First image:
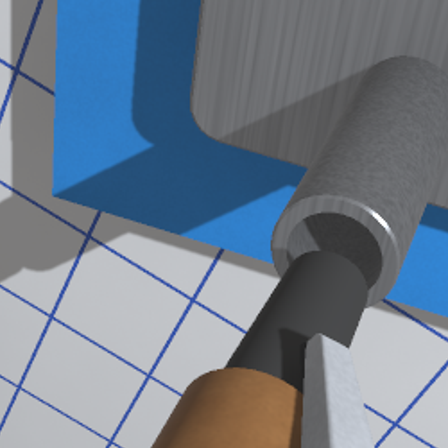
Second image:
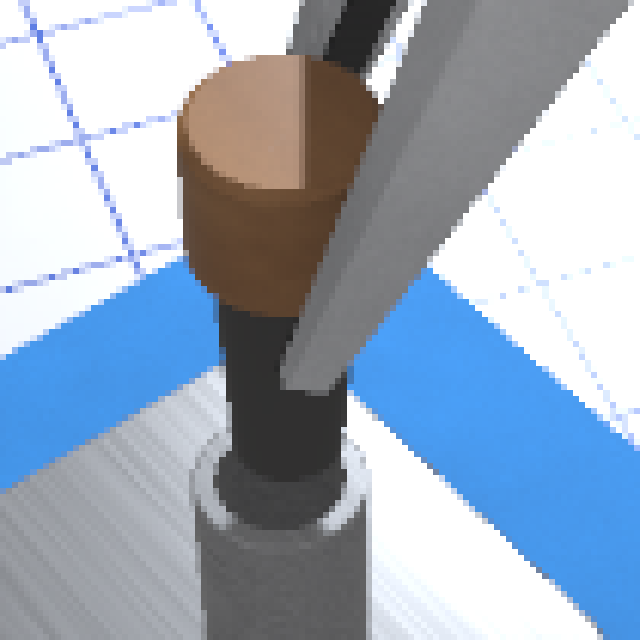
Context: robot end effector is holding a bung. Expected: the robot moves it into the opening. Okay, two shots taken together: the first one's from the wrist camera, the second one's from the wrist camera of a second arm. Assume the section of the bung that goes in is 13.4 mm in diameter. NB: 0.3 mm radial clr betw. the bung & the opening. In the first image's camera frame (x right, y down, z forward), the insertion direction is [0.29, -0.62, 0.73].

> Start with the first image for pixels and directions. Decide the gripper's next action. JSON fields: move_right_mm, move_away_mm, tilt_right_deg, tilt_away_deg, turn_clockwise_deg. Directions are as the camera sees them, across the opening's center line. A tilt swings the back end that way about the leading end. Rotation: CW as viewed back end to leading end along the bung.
{"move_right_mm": -0.9, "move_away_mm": -0.4, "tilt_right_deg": 1, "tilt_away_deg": -3, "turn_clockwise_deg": 0}
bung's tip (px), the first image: [326, 287]
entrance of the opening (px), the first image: [333, 257]
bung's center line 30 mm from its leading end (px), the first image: [255, 429]
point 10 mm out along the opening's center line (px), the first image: [315, 294]
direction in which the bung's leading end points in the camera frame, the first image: [0.31, -0.64, 0.70]
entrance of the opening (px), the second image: [280, 478]
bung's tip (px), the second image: [288, 435]
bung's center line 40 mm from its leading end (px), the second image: [282, 168]
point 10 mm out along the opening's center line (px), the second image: [277, 417]
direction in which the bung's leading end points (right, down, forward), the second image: [0.00, 0.66, 0.75]
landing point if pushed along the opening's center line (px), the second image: [289, 477]
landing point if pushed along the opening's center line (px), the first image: [338, 261]

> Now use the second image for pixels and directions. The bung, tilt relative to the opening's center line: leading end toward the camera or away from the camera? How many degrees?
away, 2.7 degrees

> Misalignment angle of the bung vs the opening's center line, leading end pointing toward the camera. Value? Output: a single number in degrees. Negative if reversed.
-2.7
